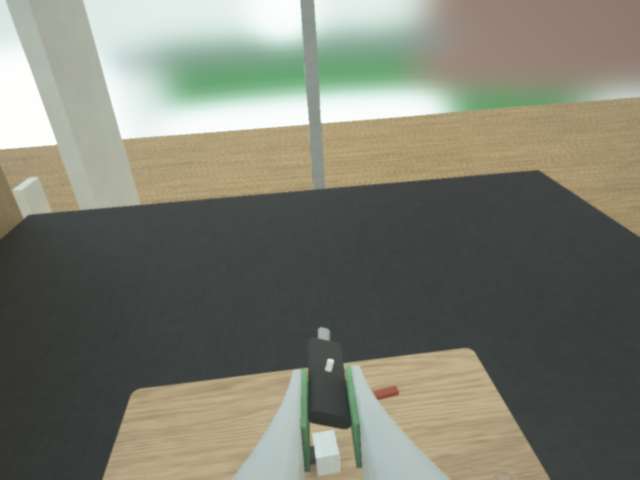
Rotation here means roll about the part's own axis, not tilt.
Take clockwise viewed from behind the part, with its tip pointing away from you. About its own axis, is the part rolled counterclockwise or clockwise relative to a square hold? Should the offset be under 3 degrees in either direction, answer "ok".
Clockwise
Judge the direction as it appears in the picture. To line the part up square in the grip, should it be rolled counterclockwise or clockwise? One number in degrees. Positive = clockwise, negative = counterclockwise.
-17
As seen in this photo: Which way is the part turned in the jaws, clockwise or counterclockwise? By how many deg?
Clockwise, 17 degrees
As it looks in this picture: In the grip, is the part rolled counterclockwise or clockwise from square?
Clockwise
